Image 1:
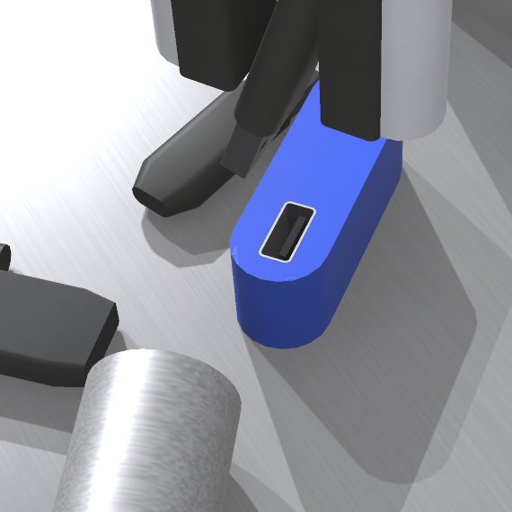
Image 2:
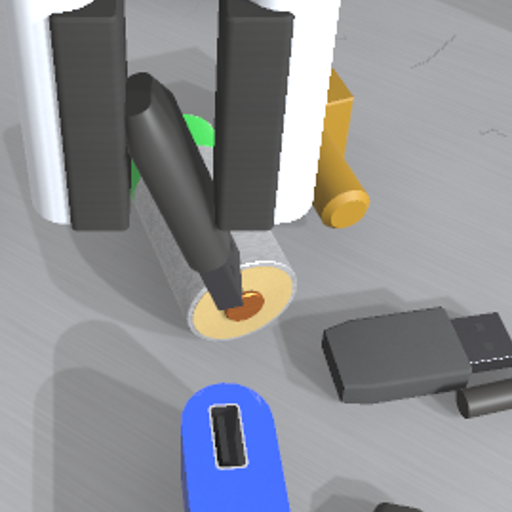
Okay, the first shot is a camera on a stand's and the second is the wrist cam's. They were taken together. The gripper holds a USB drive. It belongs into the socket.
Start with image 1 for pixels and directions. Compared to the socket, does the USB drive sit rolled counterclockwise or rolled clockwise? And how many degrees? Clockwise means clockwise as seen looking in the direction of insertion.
Clockwise, 5°

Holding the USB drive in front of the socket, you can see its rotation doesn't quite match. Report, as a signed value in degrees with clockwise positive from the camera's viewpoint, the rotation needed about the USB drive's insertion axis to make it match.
-5 degrees

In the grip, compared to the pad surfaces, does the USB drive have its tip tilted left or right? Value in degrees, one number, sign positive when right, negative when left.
-19

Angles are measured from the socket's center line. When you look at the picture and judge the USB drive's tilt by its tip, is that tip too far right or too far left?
The tip is too far left.

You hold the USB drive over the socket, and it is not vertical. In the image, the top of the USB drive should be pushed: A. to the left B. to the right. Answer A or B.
A

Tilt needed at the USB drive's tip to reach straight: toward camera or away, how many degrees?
Toward, 9°

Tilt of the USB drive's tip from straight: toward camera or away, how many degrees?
Away, 9°

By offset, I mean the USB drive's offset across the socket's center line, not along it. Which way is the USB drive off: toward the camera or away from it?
Toward the camera, 9.8 mm.

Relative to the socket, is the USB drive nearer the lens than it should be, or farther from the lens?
Nearer

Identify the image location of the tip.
(249, 147)

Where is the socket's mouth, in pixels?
(287, 231)

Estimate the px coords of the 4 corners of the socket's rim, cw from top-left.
(287, 202), (314, 210), (287, 261), (259, 253)

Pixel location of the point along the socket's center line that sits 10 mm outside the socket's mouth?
(285, 193)

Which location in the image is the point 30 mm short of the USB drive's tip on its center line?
(301, 27)

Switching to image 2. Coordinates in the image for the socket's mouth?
(228, 435)

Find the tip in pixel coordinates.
(229, 281)

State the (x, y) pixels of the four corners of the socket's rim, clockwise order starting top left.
(210, 407), (237, 405), (246, 465), (218, 467)

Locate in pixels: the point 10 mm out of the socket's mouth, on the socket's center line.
(229, 406)

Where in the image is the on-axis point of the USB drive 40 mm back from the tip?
(150, 122)

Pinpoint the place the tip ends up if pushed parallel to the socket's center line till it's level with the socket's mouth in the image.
(223, 384)

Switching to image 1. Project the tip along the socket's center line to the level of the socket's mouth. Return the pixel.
(260, 277)
